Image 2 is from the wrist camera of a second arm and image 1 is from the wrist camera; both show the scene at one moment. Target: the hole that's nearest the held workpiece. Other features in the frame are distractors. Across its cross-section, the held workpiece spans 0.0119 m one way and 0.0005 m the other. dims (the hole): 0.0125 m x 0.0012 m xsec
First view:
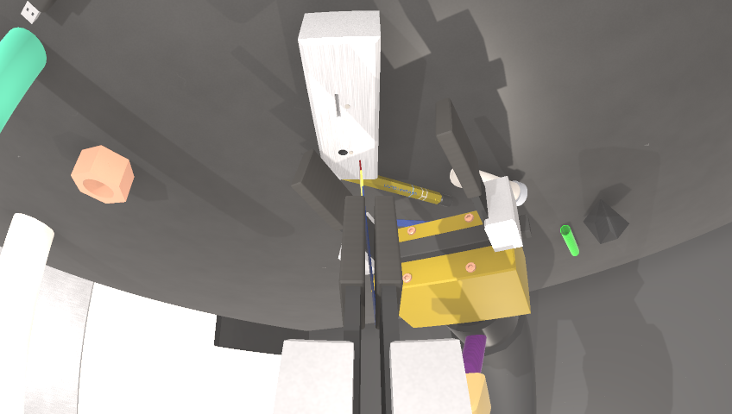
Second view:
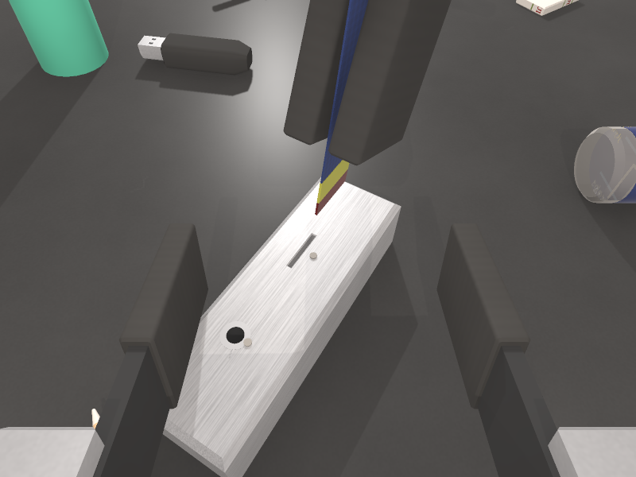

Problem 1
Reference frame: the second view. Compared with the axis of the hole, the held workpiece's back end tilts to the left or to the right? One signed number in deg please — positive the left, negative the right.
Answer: -5
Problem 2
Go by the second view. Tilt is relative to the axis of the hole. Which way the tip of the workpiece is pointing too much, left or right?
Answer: It points too much to the left.
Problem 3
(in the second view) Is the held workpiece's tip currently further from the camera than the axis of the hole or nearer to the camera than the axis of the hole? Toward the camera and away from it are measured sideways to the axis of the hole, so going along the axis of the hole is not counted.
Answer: Nearer
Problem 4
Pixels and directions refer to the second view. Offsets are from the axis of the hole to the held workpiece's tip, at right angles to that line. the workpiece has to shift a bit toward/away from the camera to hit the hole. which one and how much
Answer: away, 6 mm
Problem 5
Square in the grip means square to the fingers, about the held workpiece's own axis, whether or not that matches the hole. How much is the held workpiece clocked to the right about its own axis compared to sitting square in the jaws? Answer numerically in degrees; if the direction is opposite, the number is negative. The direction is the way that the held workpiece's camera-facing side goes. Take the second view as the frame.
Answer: 0
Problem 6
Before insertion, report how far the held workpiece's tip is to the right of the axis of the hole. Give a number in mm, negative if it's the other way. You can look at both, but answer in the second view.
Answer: 7
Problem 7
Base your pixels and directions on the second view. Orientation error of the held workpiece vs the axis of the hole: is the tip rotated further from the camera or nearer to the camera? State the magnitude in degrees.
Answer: 3 degrees further
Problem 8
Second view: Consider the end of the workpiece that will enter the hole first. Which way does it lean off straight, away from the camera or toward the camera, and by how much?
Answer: Away from the camera, 3°
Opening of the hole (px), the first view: (337, 106)
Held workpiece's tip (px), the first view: (360, 170)
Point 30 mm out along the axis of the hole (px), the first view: (333, 170)
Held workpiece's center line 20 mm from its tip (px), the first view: (365, 223)
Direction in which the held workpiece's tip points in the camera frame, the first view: [-0.10, -0.88, 0.46]
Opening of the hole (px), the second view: (301, 250)
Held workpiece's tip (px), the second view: (330, 197)
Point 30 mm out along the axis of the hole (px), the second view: (301, 171)
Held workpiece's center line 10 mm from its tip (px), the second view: (336, 165)
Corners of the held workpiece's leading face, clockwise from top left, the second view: (343, 180), (345, 181), (316, 215), (314, 214)
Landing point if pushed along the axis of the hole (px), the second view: (325, 270)
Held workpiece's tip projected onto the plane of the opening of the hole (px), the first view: (360, 109)
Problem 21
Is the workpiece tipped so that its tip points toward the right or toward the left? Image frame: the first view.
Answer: Its tip points toward the left.
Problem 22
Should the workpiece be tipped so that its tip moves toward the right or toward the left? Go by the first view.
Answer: Its tip should move toward the right.
